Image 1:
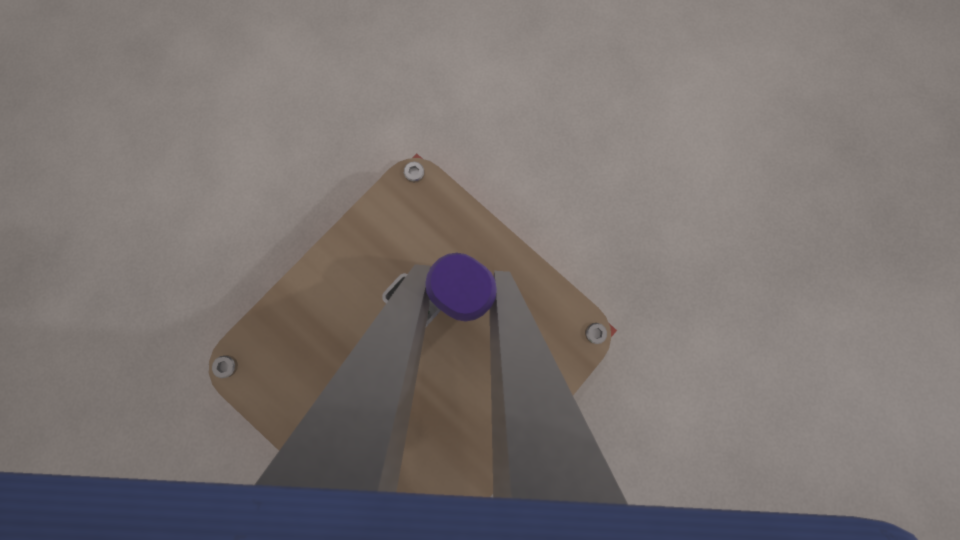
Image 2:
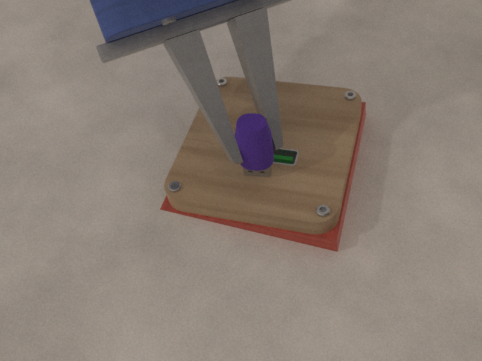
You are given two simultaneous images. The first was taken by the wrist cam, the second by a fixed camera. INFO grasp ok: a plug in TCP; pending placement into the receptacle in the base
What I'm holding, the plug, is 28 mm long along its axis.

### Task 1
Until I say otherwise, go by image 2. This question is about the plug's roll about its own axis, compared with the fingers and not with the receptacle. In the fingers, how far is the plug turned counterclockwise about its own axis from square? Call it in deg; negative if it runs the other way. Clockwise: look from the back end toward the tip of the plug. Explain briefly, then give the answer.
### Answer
Across its tip, its midline runs from [245, 169] to [271, 171]
Square in the fingers, that would run from [245, 175] to [270, 165]
So it's rolled about 32° clockwise
=> -32

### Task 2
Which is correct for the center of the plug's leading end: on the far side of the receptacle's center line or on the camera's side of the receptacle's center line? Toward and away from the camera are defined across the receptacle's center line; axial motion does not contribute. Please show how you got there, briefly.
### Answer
Tip at [258, 170], receptacle at [281, 156]
Gap along the axis ≈ 0.2 mm
Pushed straight in, it lands at [258, 170]
Its miss has a component of 11.6 px towards the camera
Scale that way ≈ 1.84 px/mm
Offset = 11.6 / 1.84 = 6.3 mm
=> Camera's side

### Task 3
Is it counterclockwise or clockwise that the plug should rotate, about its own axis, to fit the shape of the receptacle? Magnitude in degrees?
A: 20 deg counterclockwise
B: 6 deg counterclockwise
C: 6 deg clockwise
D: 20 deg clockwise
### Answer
C
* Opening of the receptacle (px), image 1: [411, 302]
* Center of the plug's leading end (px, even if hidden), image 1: [460, 294]
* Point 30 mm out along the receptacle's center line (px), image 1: [391, 293]
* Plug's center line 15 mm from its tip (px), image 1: [460, 289]
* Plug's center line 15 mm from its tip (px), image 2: [254, 145]
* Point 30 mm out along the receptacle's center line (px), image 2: [276, 103]
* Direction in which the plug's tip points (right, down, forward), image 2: [0.12, 0.62, 0.77]
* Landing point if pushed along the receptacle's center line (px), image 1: [460, 294]

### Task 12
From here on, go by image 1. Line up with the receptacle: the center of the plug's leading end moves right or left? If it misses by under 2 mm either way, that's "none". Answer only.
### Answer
Left

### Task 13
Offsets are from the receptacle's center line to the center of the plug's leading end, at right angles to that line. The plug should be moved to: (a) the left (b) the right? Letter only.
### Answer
a
